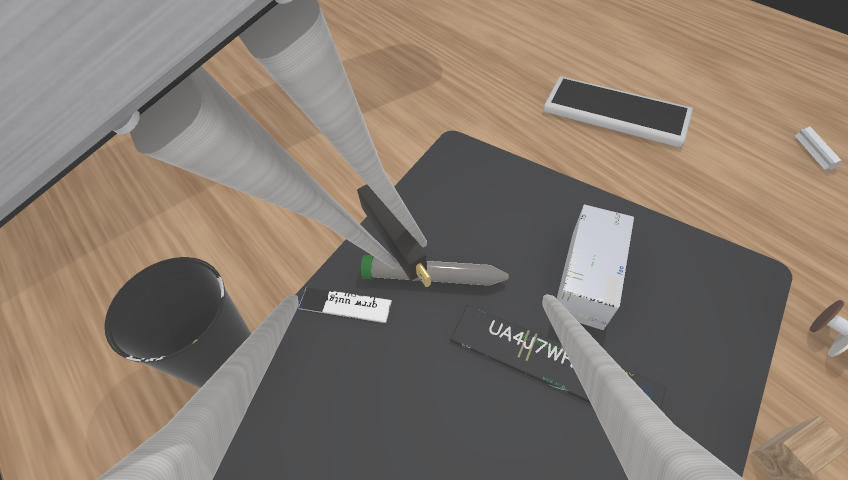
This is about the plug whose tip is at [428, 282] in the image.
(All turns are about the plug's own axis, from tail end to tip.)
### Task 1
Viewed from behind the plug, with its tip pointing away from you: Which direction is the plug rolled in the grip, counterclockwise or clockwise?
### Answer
Counterclockwise
